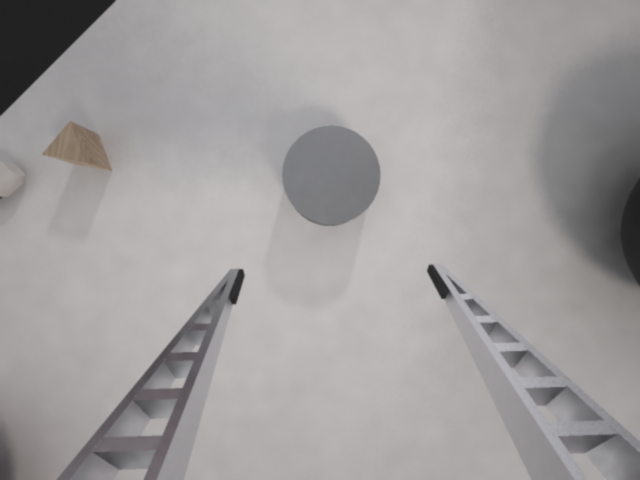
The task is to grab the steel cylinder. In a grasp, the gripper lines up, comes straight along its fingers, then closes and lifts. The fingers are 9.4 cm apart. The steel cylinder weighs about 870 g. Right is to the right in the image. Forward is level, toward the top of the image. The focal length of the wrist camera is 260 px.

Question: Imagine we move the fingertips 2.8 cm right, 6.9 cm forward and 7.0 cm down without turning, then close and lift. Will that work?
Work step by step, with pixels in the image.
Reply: Open fingertips: (304, 170) and (424, 168)
Their height above the table: 1.0 cm
Way in: a finger hits the steel cylinder at (300, 186).
Answer: No

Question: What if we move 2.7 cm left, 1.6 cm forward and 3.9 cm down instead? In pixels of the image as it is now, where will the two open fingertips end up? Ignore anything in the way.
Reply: (219, 240) and (361, 237)

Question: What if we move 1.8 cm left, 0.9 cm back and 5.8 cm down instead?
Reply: (241, 273) and (368, 270)

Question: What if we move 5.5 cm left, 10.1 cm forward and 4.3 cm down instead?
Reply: (179, 113) and (320, 111)

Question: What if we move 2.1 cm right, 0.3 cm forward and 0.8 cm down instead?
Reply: (287, 263) and (459, 259)

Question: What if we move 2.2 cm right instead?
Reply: (287, 271) and (470, 267)

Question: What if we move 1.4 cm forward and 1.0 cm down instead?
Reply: (249, 244) and (419, 240)

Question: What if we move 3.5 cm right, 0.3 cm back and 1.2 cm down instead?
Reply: (312, 273) and (479, 269)

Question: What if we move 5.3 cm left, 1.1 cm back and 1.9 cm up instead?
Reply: (109, 302) and (325, 296)
